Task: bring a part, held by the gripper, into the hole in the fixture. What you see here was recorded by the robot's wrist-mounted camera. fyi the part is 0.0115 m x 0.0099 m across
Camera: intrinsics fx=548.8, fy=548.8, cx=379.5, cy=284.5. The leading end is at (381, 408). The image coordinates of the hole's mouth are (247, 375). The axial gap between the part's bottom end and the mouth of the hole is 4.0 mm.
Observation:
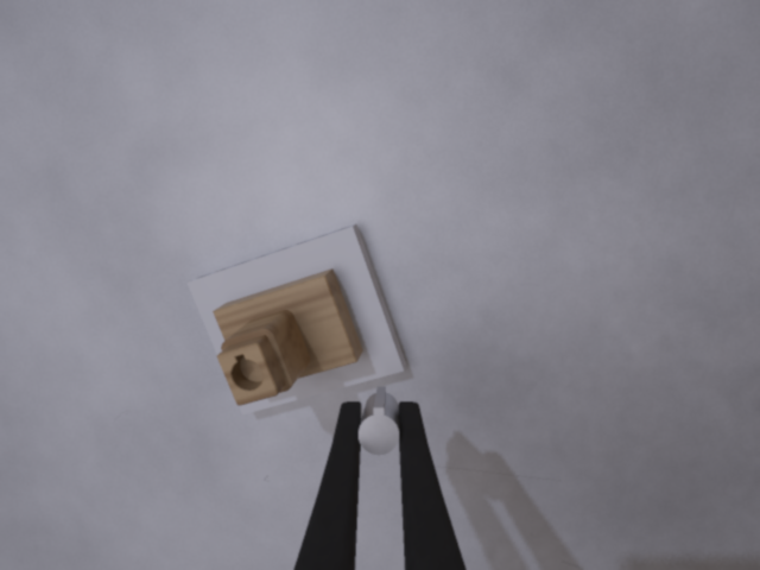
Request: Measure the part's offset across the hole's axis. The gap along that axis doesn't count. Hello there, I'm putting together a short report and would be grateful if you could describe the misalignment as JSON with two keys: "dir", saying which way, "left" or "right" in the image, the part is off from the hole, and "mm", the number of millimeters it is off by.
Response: {"dir": "right", "mm": 42.4}

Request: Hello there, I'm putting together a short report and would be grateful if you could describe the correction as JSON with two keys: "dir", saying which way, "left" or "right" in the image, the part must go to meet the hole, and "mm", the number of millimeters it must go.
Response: {"dir": "left", "mm": 42.4}

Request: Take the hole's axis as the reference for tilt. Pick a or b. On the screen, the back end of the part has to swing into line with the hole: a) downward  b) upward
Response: a

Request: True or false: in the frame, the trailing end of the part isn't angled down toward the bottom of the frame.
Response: True

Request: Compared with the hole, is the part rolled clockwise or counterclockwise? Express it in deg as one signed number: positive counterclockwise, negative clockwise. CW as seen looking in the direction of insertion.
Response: -18.2

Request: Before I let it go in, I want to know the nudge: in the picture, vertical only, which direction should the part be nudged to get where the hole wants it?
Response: Up

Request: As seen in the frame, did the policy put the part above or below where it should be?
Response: Below

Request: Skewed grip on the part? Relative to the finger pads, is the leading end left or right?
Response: right

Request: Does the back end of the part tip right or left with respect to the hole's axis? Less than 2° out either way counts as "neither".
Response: right

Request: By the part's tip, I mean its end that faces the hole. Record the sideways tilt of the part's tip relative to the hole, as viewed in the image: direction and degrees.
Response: Left, 6.5°

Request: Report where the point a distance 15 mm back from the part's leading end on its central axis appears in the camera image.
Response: (380, 422)

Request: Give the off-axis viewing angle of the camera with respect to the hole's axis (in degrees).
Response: 31.7

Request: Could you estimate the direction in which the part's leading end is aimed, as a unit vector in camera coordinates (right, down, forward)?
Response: [0.03, -0.01, 1.00]
